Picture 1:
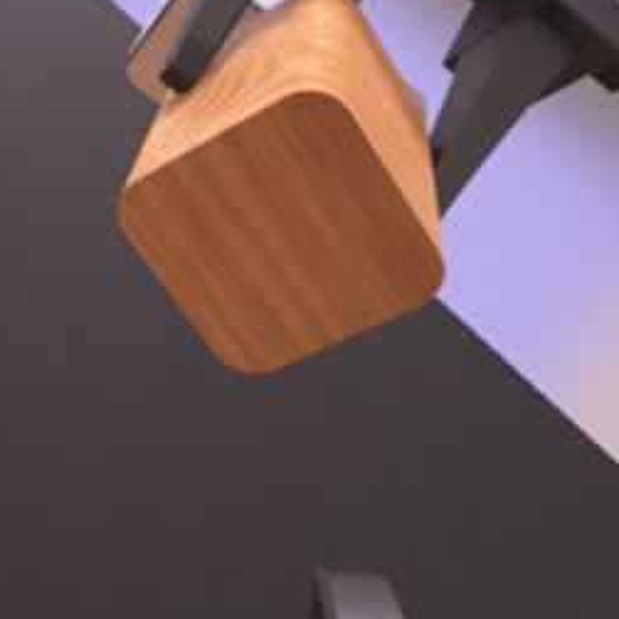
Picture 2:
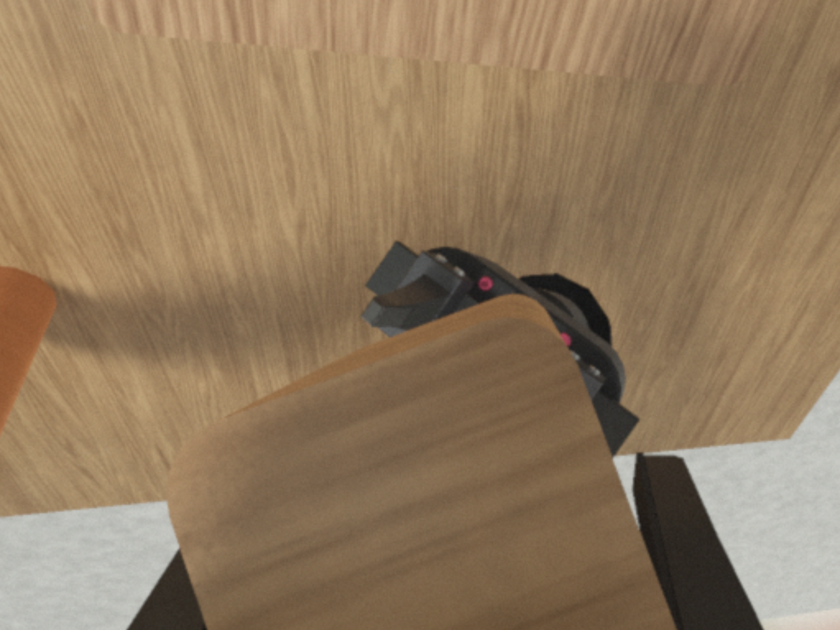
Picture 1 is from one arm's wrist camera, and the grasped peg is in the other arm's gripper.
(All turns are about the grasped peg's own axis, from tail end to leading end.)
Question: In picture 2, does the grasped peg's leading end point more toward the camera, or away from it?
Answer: Away
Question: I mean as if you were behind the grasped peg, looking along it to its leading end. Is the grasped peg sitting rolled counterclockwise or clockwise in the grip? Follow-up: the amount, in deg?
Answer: Counterclockwise, 19°
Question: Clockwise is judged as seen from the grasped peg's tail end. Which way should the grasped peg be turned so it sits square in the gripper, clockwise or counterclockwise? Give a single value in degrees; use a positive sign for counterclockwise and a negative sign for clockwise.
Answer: -19
